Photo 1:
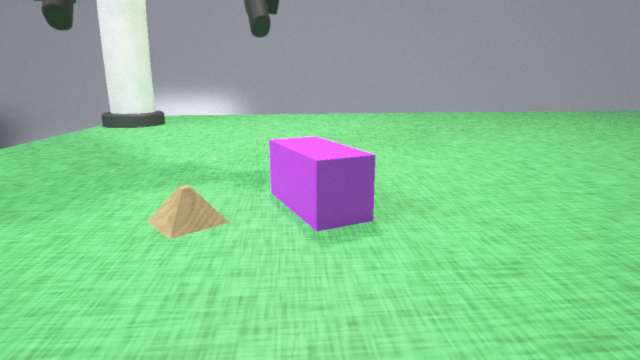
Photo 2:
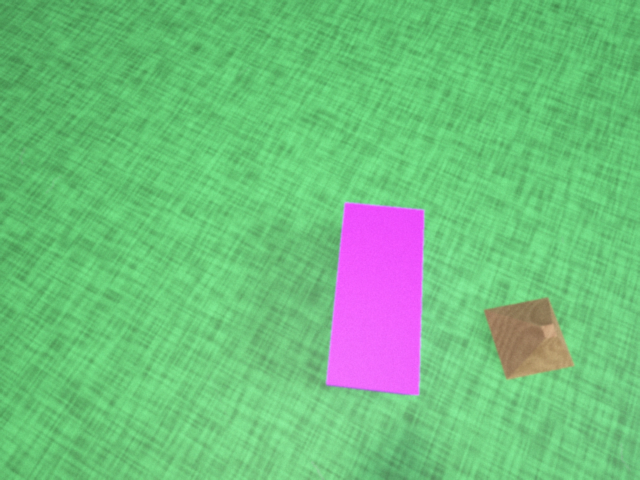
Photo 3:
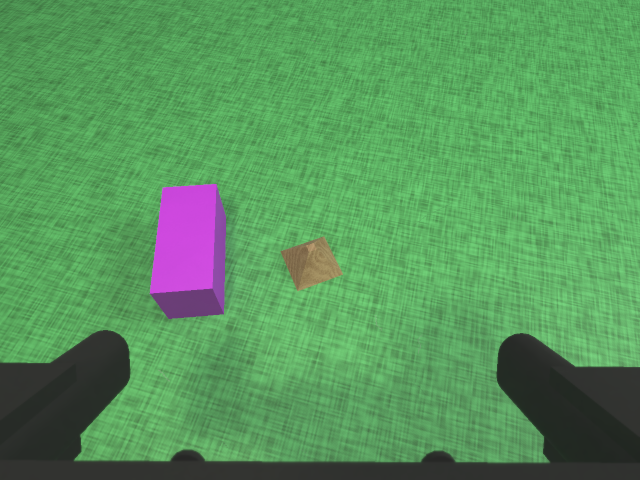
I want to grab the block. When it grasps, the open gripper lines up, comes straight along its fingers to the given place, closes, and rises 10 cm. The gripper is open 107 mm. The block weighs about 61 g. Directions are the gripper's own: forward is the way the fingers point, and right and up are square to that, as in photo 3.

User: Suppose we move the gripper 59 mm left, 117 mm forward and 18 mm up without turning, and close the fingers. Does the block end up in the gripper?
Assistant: Yes

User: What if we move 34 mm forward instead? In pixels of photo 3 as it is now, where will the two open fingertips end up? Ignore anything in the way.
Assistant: [170, 322] and [458, 324]

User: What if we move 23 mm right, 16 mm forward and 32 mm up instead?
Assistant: [220, 243] and [552, 247]

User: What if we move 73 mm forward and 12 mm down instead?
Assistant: [199, 320] and [429, 322]

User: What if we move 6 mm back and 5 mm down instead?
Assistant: [124, 386] and [502, 388]
